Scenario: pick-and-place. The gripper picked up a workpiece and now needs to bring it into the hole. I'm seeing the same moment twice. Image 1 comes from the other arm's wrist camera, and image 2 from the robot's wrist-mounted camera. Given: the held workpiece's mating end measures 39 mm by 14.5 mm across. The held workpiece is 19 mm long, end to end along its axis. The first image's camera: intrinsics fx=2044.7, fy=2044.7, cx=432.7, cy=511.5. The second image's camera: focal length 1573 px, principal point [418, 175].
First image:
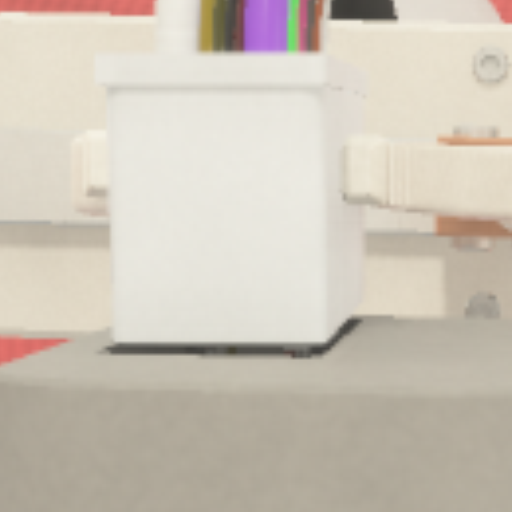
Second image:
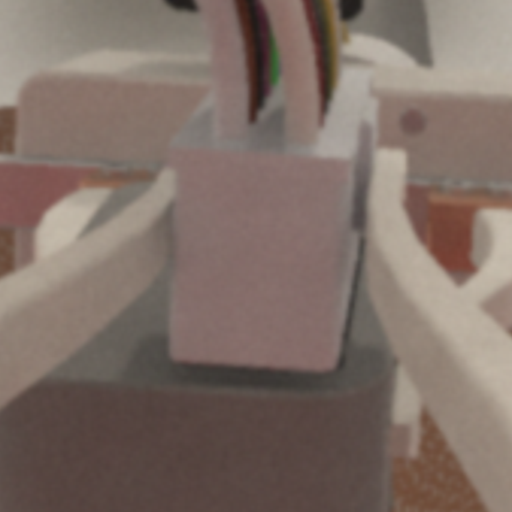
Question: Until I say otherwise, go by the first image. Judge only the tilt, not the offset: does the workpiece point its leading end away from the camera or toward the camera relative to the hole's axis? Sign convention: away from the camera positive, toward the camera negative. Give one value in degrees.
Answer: 1
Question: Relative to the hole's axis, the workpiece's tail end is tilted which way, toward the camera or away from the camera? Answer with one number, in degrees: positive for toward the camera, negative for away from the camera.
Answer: 1
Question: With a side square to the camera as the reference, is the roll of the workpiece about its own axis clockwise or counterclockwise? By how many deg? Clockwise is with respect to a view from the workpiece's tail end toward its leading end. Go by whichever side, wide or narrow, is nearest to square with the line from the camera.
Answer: Clockwise, 7°
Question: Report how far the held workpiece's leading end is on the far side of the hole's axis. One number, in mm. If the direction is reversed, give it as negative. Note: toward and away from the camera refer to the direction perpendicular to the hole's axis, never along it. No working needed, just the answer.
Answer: 3.1
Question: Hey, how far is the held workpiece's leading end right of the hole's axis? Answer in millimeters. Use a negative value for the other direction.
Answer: 0.6
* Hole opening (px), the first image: [245, 333]
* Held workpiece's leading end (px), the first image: [253, 321]
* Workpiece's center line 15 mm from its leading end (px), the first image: [250, 120]
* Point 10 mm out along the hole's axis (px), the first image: [245, 198]
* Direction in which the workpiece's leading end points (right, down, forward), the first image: [0.00, 0.98, 0.18]
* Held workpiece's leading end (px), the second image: [275, 295]
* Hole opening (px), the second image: [280, 291]
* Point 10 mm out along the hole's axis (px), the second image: [283, 195]
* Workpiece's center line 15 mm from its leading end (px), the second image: [282, 145]
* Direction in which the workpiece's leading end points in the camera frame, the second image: [-0.07, 0.97, 0.25]
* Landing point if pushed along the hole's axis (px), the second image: [275, 302]
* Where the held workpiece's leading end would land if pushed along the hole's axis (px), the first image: [253, 330]
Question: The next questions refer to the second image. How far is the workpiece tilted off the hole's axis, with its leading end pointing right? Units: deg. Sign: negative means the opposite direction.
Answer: -1
